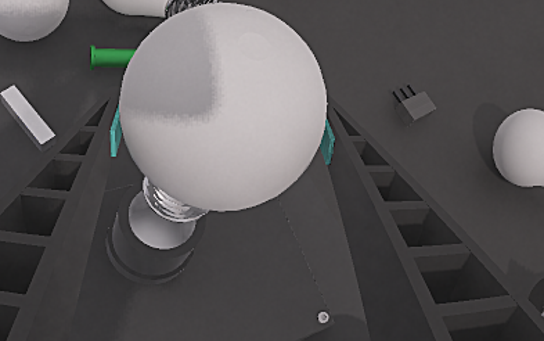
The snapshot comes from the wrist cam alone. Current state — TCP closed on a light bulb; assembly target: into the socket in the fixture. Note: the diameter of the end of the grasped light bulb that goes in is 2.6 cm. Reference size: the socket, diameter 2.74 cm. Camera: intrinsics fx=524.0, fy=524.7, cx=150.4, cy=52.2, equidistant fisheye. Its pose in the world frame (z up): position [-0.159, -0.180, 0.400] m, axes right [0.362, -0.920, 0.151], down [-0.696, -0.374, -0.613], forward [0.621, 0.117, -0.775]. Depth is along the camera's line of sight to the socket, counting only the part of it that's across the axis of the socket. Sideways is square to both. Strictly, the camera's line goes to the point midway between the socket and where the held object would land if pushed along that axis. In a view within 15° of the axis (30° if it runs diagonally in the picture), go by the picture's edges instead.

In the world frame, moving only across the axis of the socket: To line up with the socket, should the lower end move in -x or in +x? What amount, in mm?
+x, 1.5 mm
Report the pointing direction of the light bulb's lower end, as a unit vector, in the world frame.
[0.04, 0.01, -1.00]
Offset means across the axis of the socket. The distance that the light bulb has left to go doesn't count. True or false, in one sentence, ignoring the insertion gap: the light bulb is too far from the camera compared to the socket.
False, it is not too far from the camera.
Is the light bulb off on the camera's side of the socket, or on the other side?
the camera's side
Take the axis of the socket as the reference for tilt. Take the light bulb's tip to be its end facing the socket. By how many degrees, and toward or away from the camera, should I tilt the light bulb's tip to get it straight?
2.3 degrees, toward the camera.
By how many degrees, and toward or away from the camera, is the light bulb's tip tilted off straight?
2.3 degrees, away from the camera.
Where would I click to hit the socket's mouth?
[162, 216]
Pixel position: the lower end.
[178, 188]
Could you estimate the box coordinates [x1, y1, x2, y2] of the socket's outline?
[128, 185, 195, 248]
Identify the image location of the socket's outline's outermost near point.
[148, 245]
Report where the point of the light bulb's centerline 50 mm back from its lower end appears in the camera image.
[215, 120]
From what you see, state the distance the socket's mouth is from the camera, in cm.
21.2 cm
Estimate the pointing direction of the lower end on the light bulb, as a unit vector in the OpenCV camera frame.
[-0.15, 0.58, 0.80]
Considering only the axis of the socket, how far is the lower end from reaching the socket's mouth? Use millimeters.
32.2 mm
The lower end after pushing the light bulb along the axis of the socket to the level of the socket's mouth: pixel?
[162, 220]
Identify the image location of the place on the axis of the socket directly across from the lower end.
[178, 184]
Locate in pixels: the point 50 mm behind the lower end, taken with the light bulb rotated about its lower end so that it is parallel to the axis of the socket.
[215, 113]
